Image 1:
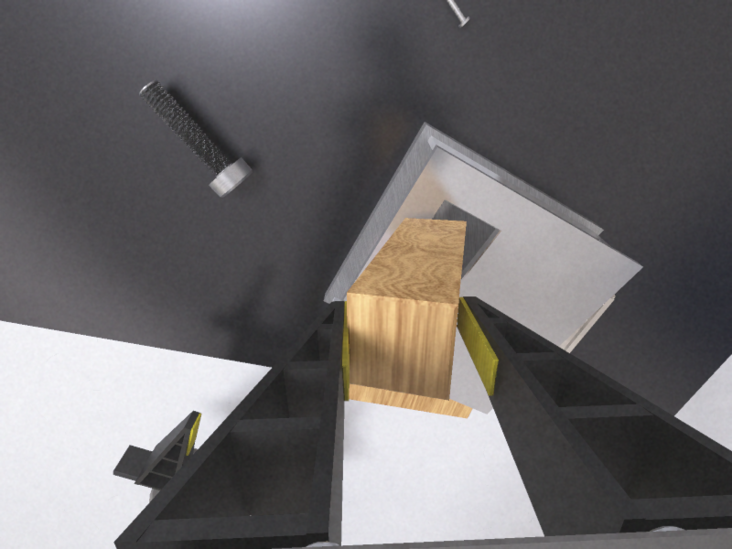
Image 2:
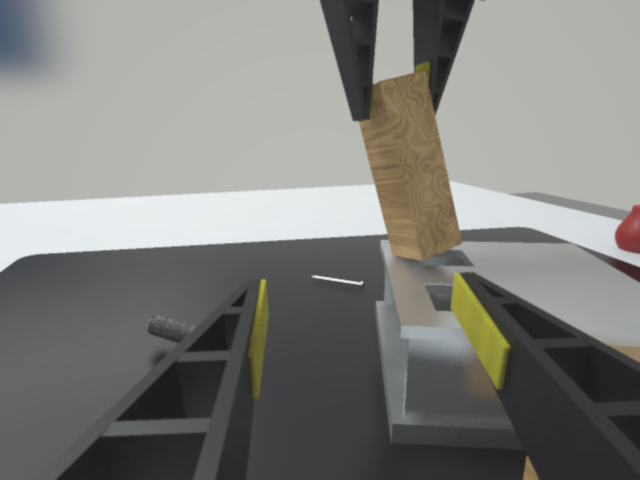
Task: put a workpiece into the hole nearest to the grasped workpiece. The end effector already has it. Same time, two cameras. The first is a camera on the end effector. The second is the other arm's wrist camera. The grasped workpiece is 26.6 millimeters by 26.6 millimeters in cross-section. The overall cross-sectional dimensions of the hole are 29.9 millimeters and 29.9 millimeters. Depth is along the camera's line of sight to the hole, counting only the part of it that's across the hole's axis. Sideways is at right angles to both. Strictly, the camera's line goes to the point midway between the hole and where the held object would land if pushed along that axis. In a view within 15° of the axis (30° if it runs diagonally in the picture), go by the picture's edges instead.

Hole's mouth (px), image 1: [453, 242]

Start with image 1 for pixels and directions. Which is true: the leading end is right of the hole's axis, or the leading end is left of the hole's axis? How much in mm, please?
Left, 9.4 mm
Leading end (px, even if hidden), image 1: [433, 248]
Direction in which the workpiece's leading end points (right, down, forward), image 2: [0.27, 0.94, 0.21]
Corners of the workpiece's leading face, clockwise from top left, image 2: [394, 255], [430, 240], [460, 244], [422, 260]

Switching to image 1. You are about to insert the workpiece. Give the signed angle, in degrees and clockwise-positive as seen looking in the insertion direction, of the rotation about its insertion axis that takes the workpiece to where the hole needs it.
+29°

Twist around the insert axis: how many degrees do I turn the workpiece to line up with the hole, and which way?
29°, clockwise
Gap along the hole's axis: 5.0 mm
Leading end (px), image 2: [426, 250]

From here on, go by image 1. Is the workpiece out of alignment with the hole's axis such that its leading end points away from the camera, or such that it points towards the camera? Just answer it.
Away
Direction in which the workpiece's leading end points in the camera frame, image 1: [0.26, -0.34, 0.90]
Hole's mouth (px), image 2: [440, 256]
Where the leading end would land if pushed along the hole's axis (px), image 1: [432, 243]
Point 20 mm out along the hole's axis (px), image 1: [461, 263]
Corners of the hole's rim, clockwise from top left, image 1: [445, 200], [500, 231], [461, 279], [409, 253]
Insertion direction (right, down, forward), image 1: [0.03, -0.51, 0.86]
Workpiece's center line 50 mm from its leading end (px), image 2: [405, 159]
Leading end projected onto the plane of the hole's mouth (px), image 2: [426, 259]
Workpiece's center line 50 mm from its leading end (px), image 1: [419, 289]

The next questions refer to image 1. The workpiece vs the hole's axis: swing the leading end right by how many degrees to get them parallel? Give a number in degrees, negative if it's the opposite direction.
-9

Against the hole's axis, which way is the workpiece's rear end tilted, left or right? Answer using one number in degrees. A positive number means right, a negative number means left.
-9
